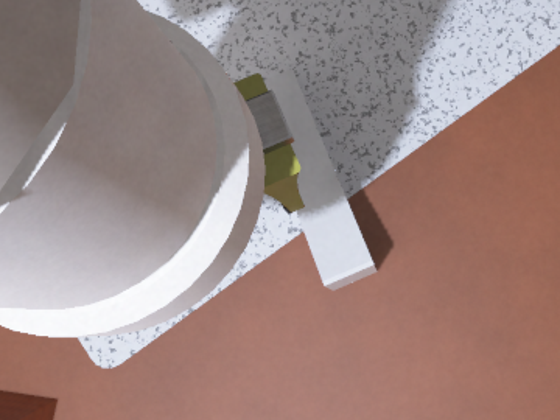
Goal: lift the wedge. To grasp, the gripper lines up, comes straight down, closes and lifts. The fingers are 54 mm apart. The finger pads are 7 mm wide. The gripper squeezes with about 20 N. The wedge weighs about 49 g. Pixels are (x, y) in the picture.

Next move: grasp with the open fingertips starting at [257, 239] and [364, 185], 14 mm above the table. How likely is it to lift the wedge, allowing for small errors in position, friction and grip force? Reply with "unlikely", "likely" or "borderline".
likely
